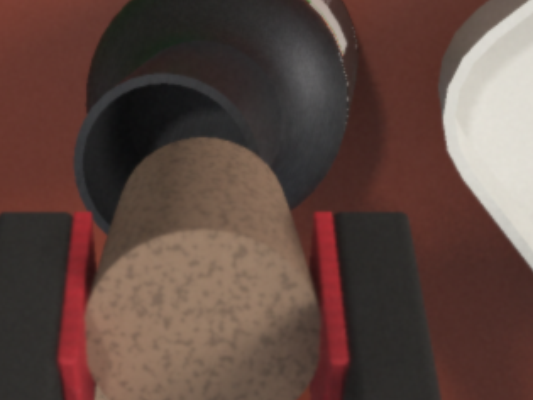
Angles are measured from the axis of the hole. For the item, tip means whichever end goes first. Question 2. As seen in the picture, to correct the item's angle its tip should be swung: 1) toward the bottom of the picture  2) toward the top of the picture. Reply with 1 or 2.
1
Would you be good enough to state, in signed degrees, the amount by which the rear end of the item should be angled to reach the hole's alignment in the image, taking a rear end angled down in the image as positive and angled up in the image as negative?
-8°
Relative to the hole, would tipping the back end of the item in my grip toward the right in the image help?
No
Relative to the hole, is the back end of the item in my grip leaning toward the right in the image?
Yes
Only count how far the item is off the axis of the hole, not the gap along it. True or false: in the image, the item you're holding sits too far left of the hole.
False
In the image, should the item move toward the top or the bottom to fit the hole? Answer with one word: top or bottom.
top
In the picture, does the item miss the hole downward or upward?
It misses downward in the picture.
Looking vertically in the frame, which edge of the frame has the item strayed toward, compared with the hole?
The bottom edge
